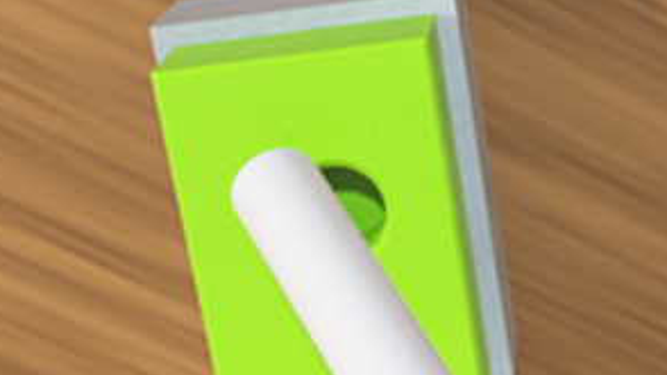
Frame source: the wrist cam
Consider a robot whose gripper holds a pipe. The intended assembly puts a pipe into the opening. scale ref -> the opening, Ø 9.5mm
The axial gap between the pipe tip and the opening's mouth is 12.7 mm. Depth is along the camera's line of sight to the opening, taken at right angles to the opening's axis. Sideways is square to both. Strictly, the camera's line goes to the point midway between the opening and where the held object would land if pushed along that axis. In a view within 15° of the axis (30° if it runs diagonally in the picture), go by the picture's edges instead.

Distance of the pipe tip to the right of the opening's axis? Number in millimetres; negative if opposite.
-6
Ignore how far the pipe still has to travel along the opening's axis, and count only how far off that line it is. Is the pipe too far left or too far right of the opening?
left
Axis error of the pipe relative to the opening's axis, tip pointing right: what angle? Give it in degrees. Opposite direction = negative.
-33
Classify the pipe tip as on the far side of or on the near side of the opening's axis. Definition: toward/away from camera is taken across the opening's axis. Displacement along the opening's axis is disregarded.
Near side
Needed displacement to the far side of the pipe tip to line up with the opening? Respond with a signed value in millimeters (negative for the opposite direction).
4
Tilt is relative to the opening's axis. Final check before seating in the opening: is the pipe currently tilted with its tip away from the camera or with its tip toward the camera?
It is tilted with its tip 10° toward the camera.
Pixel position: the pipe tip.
(275, 187)
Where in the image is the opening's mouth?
(337, 215)
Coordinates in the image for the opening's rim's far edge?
(318, 257)
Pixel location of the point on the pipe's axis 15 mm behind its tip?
(337, 286)
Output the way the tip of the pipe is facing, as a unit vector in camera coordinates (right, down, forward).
[-0.46, -0.66, 0.60]
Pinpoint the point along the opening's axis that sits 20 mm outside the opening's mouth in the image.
(314, 276)
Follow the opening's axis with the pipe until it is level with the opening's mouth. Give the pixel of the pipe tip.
(292, 153)
